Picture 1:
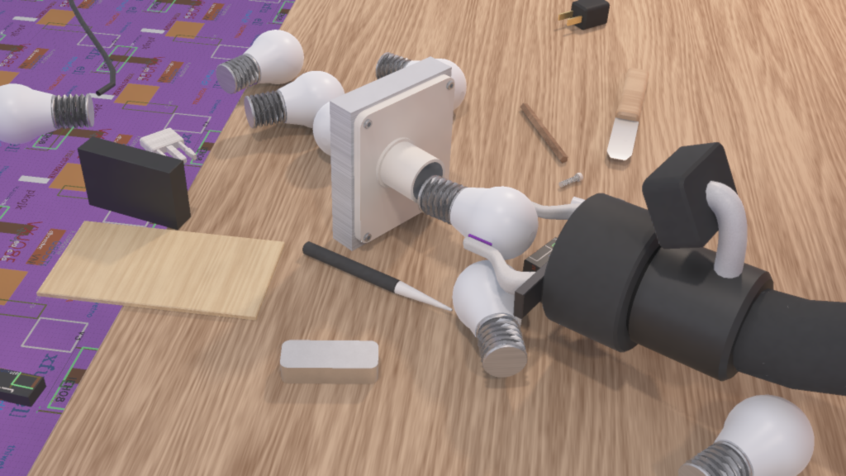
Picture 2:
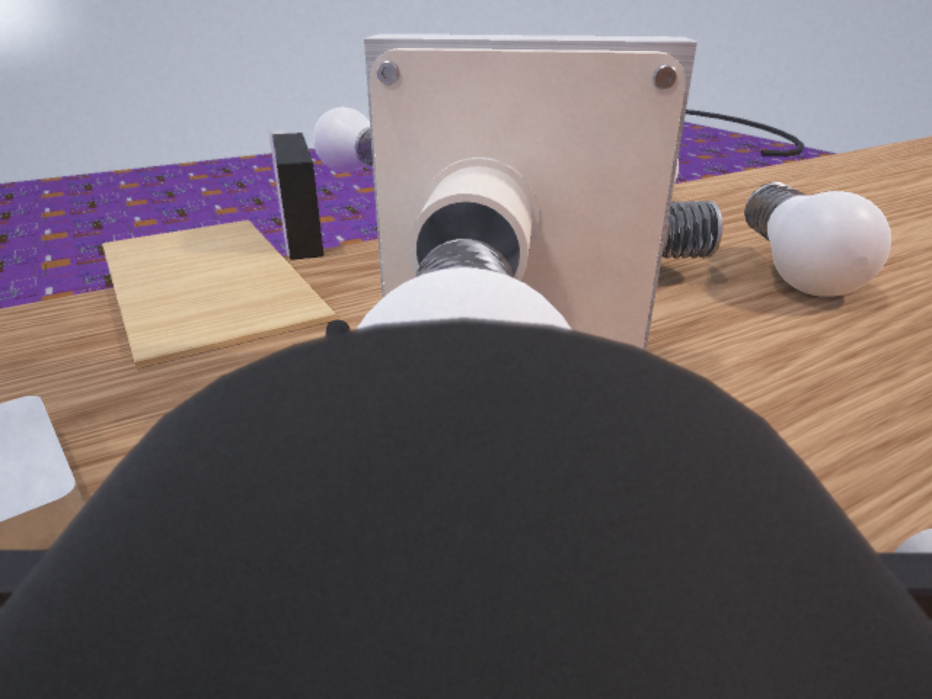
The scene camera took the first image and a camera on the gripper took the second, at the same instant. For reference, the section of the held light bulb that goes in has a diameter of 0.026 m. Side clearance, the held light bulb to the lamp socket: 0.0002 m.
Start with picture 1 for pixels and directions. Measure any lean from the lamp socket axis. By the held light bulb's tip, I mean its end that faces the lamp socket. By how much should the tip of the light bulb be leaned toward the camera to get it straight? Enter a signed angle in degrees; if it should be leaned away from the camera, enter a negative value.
-3.0°
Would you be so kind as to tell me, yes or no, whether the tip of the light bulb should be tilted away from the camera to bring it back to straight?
Yes
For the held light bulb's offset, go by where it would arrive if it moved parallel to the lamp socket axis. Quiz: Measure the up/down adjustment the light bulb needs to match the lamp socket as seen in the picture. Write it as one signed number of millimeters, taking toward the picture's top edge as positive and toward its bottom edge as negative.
+6.2 mm
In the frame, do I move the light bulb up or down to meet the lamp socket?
up
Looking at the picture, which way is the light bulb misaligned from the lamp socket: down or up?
Down
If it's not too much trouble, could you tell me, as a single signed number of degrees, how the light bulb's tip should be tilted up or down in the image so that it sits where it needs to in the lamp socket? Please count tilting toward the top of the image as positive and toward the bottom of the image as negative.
+7.3°
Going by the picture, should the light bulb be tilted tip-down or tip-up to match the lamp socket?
tip-up
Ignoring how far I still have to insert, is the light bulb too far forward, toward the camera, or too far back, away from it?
It's too far back.
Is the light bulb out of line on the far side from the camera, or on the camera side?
On the far side from the camera, 5.1 mm.
